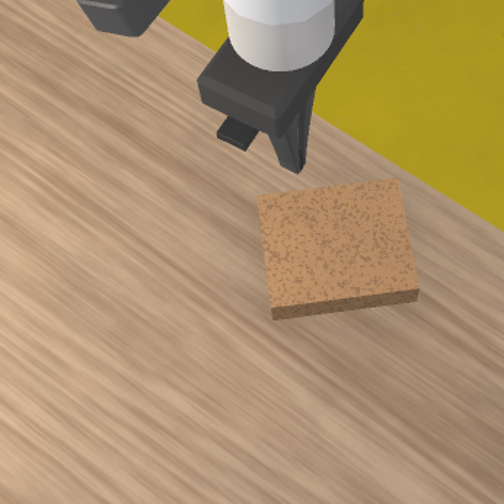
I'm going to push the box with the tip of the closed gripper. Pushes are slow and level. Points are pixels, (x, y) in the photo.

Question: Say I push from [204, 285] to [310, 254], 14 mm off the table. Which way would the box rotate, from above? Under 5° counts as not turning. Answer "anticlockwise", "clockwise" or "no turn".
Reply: no turn
